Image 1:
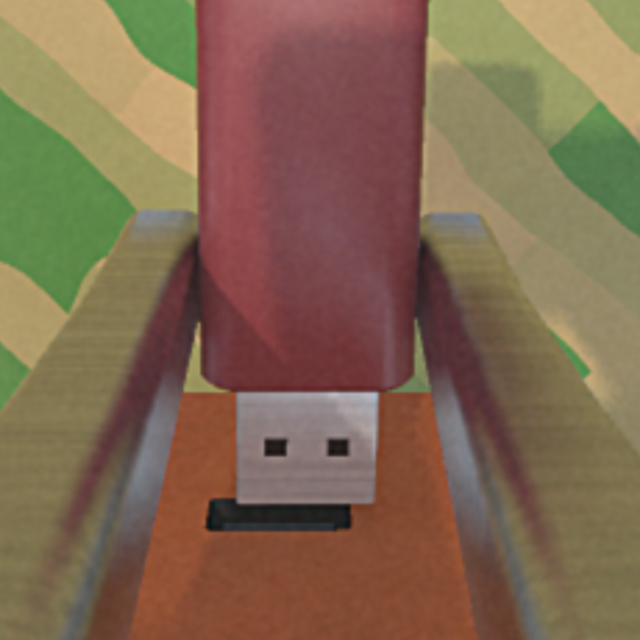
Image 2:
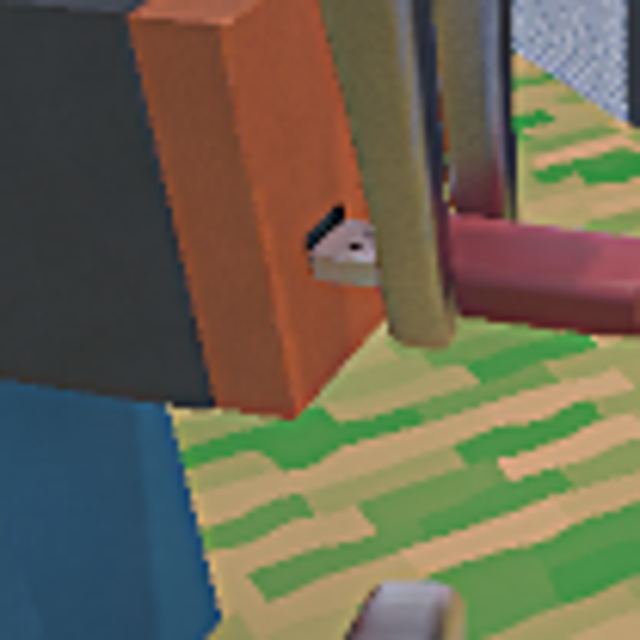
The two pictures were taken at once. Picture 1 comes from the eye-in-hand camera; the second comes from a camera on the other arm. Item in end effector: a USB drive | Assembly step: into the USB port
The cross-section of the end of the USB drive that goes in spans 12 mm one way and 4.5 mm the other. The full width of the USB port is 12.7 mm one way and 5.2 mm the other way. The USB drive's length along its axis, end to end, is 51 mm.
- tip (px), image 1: (306, 491)
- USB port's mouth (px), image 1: (279, 514)
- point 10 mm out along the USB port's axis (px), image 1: (280, 411)
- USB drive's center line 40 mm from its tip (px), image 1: (312, 48)
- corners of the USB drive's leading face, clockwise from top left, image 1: (240, 478), (372, 477), (374, 505), (236, 506)
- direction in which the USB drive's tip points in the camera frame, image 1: [-0.03, 0.96, 0.27]
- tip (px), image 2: (328, 248)
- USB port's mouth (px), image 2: (325, 233)
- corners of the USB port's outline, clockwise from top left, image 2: (303, 236), (341, 200), (346, 231), (308, 267)
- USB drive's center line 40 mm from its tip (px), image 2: (582, 281)
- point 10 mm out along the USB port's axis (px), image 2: (386, 241)
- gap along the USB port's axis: 0.0015 m
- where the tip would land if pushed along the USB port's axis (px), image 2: (319, 247)
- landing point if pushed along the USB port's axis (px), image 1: (306, 506)
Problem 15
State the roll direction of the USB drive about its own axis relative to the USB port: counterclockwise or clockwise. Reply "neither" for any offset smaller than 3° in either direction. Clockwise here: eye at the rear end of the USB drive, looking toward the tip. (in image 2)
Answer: neither
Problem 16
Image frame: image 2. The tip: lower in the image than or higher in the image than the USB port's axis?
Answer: lower
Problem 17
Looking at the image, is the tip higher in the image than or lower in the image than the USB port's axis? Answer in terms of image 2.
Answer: lower
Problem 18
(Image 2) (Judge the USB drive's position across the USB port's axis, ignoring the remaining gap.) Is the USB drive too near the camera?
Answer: Yes
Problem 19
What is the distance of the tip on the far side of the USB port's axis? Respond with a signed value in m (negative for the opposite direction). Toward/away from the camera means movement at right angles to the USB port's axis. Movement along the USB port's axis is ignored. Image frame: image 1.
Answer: 0.0012
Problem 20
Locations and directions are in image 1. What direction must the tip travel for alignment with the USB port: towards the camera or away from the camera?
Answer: towards
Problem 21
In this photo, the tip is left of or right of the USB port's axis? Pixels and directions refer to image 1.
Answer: right
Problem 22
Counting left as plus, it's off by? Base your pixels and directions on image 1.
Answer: -2.4 mm
